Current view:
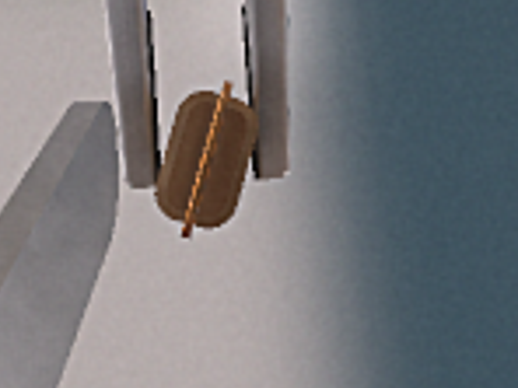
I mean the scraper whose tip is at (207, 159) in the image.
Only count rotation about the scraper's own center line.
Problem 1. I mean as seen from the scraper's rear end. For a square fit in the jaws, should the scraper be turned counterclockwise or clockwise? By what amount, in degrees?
19° clockwise
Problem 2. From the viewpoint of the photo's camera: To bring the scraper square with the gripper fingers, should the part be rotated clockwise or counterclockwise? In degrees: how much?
19° counterclockwise
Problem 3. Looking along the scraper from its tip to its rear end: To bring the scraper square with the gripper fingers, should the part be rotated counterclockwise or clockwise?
counterclockwise
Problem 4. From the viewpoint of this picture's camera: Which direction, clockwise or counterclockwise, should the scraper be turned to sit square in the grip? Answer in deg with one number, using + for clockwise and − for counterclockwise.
-19
